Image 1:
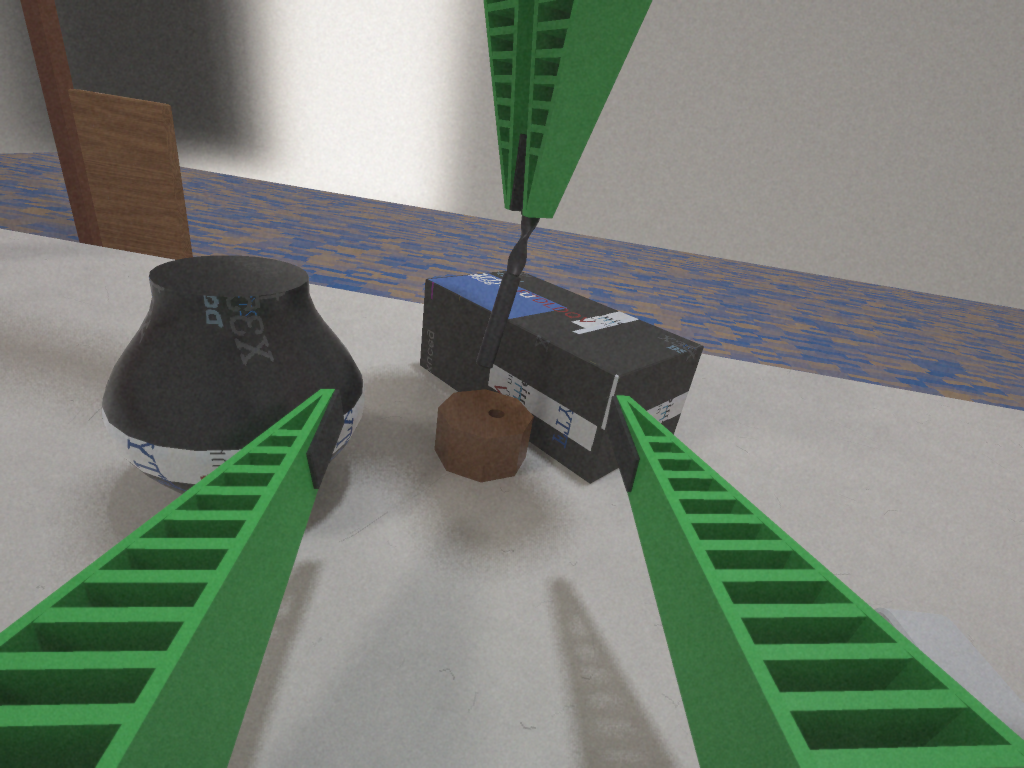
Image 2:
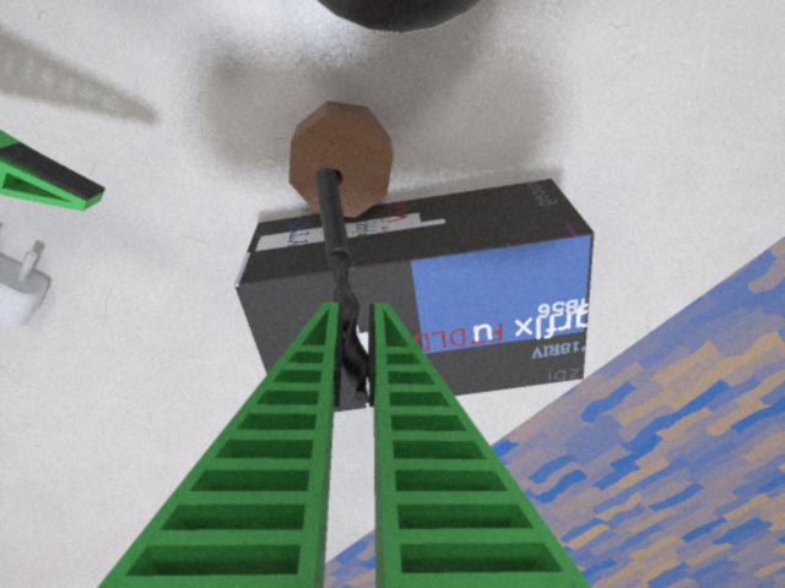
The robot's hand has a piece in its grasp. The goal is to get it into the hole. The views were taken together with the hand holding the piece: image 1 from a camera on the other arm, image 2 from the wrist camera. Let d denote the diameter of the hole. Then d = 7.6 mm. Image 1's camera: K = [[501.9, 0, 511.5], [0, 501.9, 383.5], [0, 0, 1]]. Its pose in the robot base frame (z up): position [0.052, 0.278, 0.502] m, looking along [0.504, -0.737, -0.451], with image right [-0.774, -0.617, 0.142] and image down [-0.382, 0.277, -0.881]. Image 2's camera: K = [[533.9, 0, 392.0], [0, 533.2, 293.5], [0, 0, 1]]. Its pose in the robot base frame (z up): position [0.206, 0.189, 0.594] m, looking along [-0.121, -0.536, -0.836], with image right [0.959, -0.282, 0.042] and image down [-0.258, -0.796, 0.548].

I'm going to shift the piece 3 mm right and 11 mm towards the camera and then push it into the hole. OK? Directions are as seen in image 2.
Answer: Not yet. That move goes the wrong way. Tilt the piece's tail end 11.7° left and 16.5° towards the camera, pivoting on its leading end. Shift the piece 3 mm right and 11 mm away from the camera. Then push it straight in.
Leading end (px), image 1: [483, 366]
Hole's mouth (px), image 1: [496, 413]
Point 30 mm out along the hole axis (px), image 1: [505, 354]
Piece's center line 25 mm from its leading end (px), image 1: [501, 309]
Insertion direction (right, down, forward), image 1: [-0.14, 0.88, 0.45]
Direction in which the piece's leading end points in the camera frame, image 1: [-0.31, 0.94, 0.15]
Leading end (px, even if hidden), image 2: [325, 175]
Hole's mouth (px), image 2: [333, 178]
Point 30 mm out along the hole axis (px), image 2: [329, 208]
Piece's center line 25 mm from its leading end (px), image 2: [333, 223]
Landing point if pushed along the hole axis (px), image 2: [329, 151]
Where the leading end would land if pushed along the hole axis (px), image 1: [476, 419]
